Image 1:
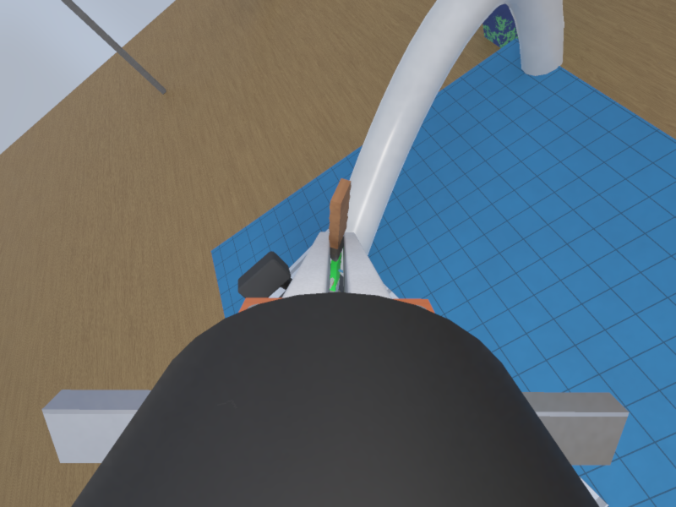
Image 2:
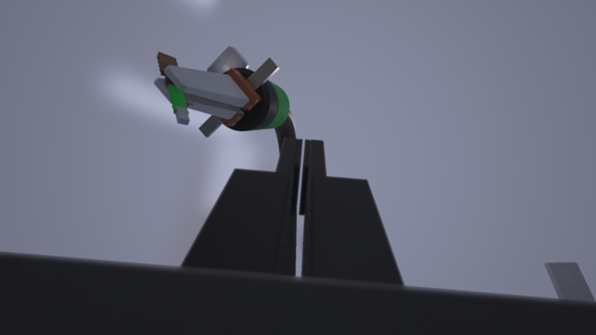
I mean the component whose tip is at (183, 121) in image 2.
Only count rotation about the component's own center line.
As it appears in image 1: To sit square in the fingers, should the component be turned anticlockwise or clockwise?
Anticlockwise
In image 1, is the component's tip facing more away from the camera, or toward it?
Away
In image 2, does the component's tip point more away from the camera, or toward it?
Toward
